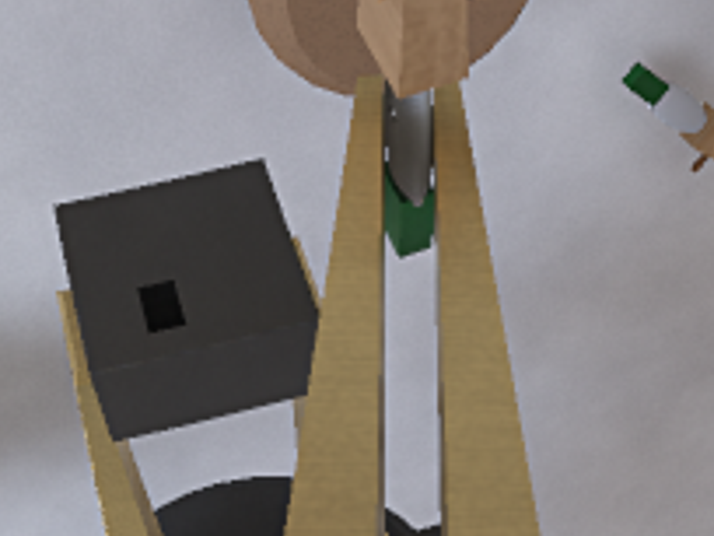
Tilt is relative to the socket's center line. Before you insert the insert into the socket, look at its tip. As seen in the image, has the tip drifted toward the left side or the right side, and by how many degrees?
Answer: The left side, 2 degrees
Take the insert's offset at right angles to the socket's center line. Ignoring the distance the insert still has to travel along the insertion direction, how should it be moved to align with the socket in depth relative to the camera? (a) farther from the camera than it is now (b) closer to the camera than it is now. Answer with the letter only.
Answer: b
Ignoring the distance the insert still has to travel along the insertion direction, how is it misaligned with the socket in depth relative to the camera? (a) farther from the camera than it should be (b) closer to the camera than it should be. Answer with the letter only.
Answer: a
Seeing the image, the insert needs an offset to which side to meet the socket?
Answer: The left
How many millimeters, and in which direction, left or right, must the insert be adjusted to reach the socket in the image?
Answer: 28 mm, left
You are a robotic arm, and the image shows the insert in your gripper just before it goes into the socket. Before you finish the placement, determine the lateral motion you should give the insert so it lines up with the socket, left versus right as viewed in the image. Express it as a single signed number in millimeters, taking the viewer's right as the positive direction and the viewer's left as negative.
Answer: -28 mm
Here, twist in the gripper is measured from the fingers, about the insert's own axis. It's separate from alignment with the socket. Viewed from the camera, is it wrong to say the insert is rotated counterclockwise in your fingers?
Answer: No
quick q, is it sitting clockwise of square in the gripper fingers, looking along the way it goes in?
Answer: no
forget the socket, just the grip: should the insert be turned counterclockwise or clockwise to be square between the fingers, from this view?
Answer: clockwise
